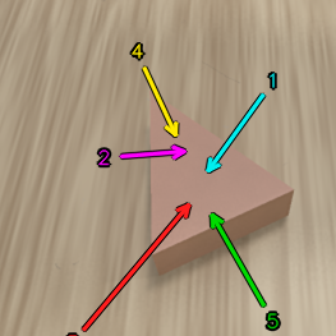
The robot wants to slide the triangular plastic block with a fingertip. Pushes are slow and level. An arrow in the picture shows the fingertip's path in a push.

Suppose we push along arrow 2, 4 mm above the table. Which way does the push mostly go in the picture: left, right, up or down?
right

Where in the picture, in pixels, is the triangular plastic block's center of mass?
[198, 186]

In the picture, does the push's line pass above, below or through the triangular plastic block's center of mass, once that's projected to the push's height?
Above it

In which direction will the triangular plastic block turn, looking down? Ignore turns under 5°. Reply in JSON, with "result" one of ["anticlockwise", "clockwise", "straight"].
{"result": "clockwise"}
